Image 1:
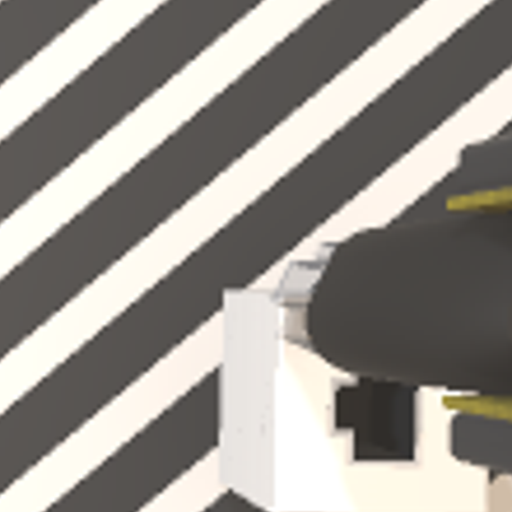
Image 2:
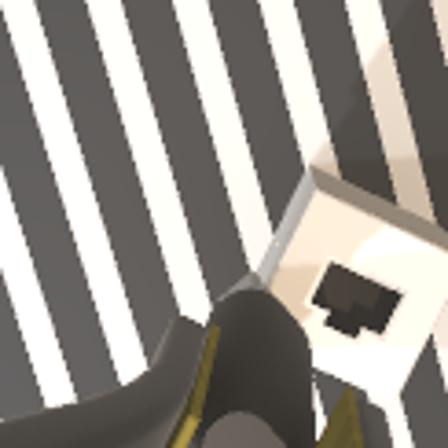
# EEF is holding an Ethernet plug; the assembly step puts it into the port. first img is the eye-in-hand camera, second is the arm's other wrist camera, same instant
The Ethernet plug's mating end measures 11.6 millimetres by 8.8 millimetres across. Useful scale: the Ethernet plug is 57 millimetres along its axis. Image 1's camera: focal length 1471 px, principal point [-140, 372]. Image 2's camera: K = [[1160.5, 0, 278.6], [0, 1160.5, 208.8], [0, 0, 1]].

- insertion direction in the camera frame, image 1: [-0.01, -0.08, 1.00]
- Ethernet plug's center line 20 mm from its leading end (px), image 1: [386, 302]
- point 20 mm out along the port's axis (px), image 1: [456, 428]
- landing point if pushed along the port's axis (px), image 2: [261, 311]
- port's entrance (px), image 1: [385, 407]
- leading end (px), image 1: [323, 301]
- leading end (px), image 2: [261, 312]
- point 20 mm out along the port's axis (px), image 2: [368, 336]
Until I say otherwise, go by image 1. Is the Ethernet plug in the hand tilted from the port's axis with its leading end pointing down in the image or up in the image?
down
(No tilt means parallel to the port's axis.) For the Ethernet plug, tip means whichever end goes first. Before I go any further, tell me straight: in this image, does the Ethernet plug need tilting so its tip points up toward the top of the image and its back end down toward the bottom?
Yes
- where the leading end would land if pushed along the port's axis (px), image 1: [321, 301]
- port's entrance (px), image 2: [356, 298]
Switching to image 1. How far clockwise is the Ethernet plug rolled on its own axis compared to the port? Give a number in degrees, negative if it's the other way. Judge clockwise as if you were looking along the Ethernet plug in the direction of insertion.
24
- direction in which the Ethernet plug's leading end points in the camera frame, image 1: [0.00, -0.05, 1.00]
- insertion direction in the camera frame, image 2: [-0.02, -0.18, 0.98]
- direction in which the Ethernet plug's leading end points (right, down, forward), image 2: [0.01, -0.17, 0.99]
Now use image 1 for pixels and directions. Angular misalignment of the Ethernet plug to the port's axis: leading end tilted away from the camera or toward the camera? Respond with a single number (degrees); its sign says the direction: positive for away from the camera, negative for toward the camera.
0
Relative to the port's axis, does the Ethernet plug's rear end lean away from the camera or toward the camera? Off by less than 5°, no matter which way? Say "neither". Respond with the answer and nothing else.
neither
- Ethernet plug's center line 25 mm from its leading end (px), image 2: [256, 362]
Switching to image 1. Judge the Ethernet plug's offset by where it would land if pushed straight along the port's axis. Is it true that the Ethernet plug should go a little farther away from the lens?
Yes
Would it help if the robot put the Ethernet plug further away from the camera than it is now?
Yes
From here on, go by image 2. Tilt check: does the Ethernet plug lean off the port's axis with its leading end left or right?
right
